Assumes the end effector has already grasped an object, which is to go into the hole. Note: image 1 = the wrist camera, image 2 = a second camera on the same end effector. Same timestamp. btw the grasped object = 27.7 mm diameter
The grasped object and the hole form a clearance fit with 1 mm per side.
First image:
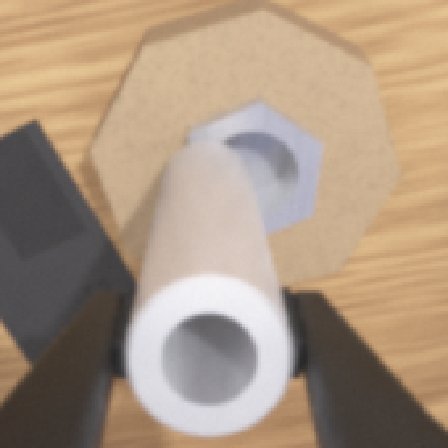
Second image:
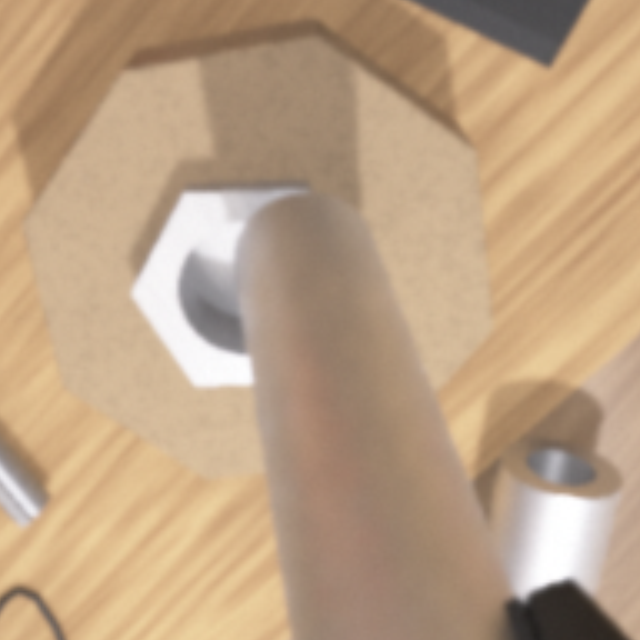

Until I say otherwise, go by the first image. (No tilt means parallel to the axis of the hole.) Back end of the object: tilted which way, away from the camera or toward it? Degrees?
Toward the camera, 11°

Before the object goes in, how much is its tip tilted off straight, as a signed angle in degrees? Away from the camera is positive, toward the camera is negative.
+11°

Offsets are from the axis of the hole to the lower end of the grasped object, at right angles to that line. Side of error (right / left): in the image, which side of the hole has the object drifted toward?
Left

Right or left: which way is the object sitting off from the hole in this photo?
left
